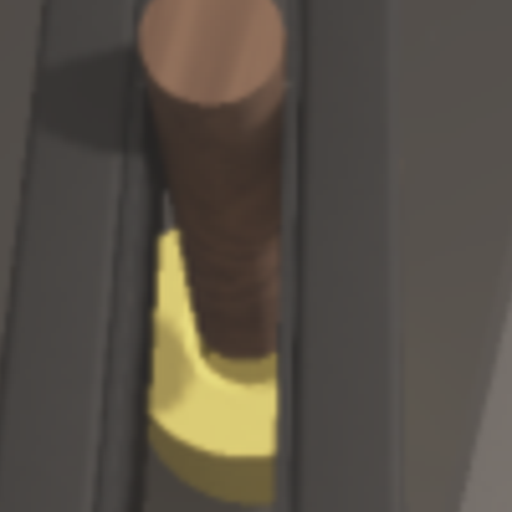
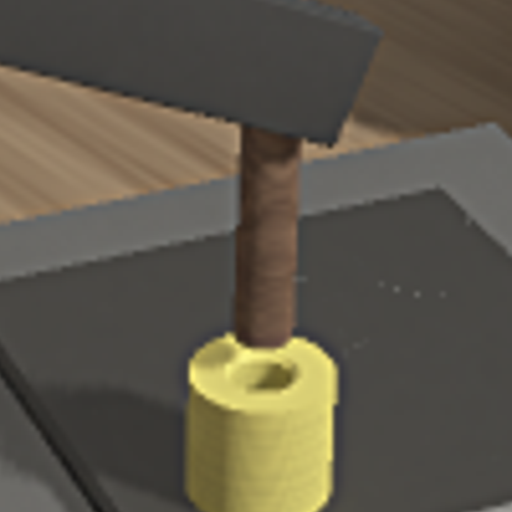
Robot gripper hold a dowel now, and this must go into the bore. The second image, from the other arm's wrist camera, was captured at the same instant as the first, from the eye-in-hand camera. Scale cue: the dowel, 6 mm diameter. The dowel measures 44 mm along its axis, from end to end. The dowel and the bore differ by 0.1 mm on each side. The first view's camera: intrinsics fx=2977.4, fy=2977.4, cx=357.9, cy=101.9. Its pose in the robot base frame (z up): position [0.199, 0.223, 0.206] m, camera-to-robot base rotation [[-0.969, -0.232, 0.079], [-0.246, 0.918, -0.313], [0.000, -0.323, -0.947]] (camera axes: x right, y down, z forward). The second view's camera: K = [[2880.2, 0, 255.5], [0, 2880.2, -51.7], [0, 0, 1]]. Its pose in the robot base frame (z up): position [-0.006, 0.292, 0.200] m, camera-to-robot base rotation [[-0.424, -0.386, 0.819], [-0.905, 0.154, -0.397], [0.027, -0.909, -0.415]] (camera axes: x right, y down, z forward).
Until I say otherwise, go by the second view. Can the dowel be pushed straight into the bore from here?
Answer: Yes. It's lined up and straight, so push it straight in.

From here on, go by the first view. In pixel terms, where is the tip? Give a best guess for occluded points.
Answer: (244, 309)

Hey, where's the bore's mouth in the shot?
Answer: (248, 329)

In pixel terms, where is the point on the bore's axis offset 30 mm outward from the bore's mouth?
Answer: (227, 171)

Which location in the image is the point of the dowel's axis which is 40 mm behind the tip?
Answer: (215, 67)

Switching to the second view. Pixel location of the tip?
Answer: (262, 334)

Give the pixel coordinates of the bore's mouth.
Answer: (262, 371)

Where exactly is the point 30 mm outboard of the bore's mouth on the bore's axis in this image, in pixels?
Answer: (270, 108)

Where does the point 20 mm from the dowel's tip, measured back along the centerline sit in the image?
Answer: (270, 159)

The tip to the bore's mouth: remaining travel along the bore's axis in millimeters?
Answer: 4.3 mm

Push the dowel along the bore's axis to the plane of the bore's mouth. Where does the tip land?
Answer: (261, 371)

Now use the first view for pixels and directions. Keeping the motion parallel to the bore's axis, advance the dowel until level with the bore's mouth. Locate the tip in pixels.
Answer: (247, 329)

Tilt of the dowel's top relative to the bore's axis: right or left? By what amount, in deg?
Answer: 0°
